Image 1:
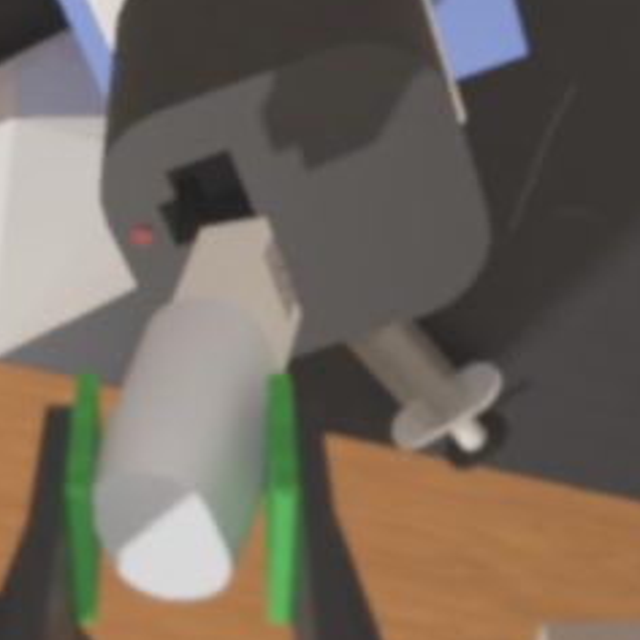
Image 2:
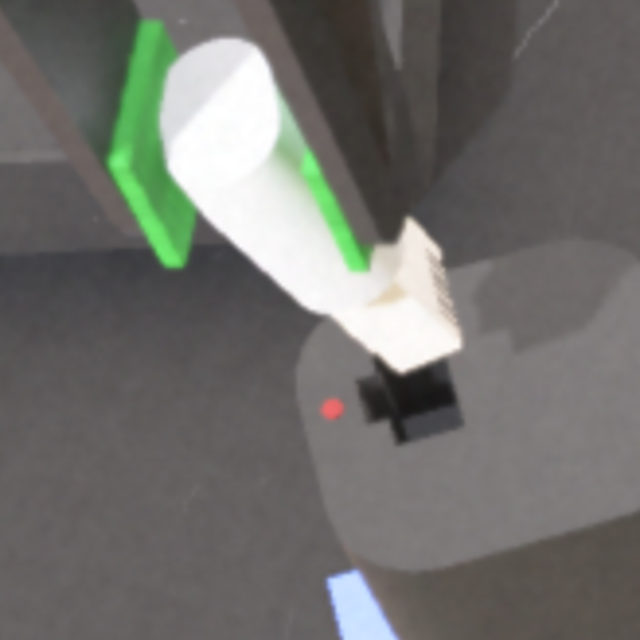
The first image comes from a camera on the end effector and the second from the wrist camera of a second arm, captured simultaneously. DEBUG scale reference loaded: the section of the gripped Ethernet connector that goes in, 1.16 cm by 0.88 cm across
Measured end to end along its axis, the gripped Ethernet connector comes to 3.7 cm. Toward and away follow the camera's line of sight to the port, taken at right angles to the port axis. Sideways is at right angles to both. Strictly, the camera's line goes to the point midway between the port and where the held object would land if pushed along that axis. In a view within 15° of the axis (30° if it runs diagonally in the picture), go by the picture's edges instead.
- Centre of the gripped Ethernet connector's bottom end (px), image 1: (252, 270)
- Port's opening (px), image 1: (217, 209)
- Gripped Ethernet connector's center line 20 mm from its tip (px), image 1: (206, 401)
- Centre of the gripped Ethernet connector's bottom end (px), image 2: (420, 310)
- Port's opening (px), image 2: (416, 386)
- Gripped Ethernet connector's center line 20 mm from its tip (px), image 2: (318, 211)
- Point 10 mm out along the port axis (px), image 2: (393, 335)
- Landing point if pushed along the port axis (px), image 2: (450, 381)
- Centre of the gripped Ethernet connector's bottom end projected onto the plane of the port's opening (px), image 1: (248, 202)
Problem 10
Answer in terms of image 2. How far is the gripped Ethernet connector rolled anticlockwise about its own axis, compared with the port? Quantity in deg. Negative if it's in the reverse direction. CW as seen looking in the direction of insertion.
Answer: -2.0
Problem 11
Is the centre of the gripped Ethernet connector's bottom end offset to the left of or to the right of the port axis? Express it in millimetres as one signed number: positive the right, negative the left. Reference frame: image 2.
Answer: 3.3
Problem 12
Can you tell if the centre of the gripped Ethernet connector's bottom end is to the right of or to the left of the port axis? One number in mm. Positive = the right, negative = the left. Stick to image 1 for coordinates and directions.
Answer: 3.4
